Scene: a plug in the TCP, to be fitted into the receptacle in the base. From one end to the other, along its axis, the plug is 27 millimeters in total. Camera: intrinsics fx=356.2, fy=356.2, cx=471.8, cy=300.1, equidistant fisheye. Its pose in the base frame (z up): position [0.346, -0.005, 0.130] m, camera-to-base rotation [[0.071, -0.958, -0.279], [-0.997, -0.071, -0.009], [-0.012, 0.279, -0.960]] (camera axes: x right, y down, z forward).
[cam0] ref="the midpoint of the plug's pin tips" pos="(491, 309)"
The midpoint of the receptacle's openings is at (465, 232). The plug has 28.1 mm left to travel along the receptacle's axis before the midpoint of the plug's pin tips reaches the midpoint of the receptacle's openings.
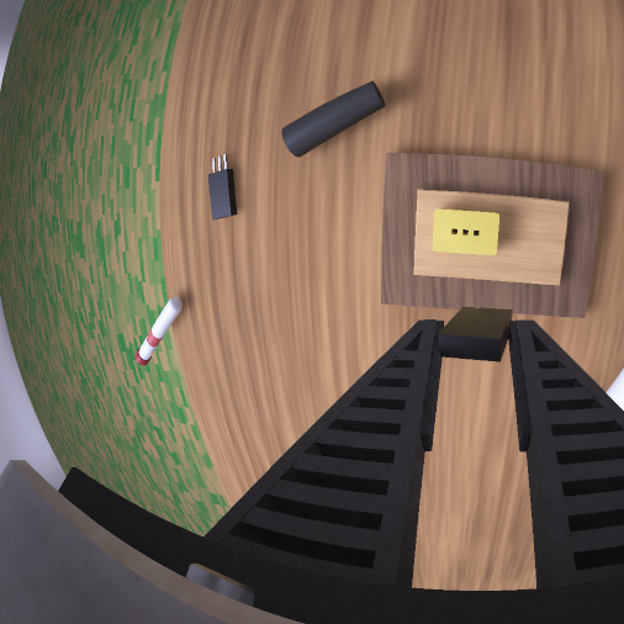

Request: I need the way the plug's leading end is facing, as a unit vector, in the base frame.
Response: [-0.03, -0.20, -0.98]

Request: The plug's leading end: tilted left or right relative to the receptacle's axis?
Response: right

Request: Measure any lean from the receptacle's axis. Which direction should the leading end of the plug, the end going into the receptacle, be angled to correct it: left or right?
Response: left

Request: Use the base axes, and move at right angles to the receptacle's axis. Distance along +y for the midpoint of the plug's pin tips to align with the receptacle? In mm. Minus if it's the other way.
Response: 8

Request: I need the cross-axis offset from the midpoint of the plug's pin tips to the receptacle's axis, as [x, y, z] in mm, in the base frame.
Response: [16.1, 8.5, 0.0]

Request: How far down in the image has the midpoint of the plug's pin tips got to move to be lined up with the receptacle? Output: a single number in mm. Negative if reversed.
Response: -17

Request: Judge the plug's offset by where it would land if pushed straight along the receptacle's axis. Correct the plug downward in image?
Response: No

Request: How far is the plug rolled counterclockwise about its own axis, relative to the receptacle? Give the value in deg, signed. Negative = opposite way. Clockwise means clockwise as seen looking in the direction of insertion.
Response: 4

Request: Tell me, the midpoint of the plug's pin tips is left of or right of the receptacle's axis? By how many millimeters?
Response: 7 mm right

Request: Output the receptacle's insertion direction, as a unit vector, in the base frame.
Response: [0.00, 0.00, -1.00]

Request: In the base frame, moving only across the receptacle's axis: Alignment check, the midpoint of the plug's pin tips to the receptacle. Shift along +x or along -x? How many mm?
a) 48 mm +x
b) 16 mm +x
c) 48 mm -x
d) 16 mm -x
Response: b
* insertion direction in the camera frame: [0.01, -0.28, 0.96]
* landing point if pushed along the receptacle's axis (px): (488, 283)
